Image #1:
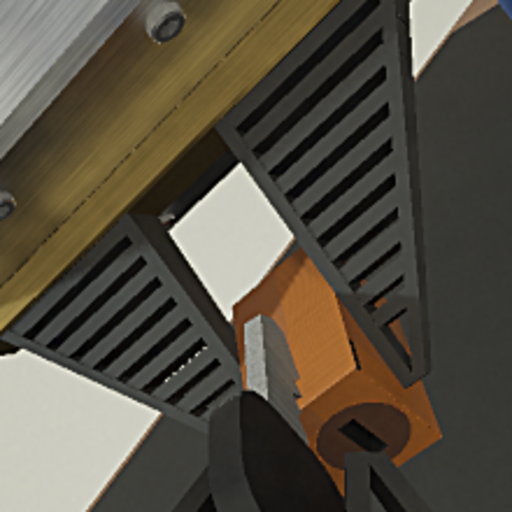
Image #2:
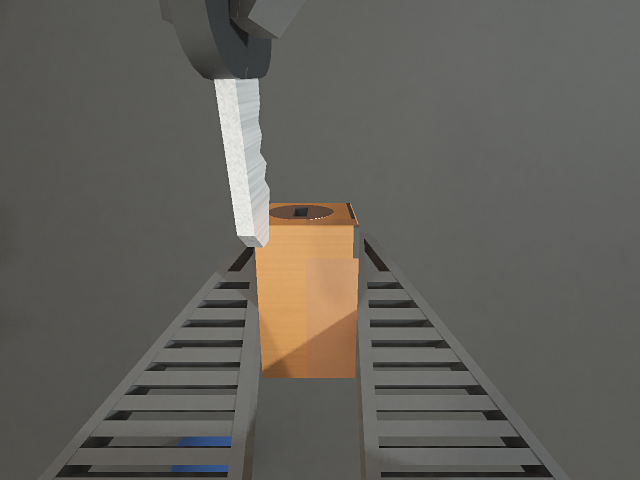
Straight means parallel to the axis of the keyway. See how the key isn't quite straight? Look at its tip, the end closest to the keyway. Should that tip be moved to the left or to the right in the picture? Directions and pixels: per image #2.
Left

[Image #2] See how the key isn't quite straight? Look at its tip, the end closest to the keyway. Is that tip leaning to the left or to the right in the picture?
Right

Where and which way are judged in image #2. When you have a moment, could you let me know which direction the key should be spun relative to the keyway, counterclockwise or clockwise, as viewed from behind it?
Counterclockwise

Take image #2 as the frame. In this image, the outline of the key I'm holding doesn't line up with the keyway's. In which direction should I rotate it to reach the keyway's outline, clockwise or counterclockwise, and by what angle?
Counterclockwise, 9°.

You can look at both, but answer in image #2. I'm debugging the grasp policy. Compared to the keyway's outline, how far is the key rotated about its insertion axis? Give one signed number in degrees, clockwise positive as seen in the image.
9°

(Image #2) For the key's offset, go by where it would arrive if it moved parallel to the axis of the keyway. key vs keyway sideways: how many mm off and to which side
7.3 mm, left

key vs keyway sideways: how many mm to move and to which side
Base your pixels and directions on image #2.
7.3 mm, right

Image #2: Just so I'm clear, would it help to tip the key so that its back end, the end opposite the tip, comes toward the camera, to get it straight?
No

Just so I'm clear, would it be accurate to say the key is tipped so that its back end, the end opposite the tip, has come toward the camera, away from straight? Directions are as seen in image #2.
Yes

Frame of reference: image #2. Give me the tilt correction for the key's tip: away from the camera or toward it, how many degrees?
Toward the camera, 7°

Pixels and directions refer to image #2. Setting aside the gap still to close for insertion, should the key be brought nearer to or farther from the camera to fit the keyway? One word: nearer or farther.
farther

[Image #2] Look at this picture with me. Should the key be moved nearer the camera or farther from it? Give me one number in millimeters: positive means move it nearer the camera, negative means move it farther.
-24.0 mm
